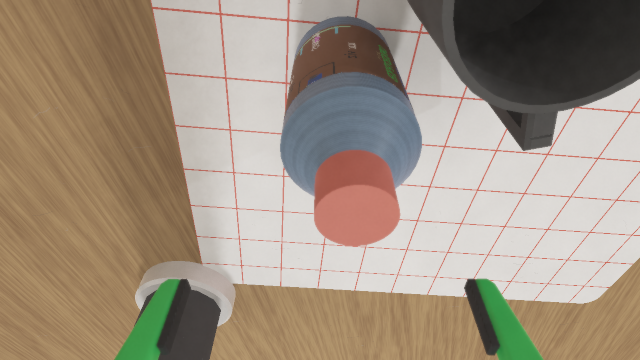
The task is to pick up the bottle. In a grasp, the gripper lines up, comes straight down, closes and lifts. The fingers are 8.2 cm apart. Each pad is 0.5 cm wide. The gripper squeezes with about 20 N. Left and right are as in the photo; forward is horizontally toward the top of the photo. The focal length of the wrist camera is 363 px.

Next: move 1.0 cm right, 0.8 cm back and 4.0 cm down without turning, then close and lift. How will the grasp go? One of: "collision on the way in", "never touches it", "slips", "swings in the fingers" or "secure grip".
slips
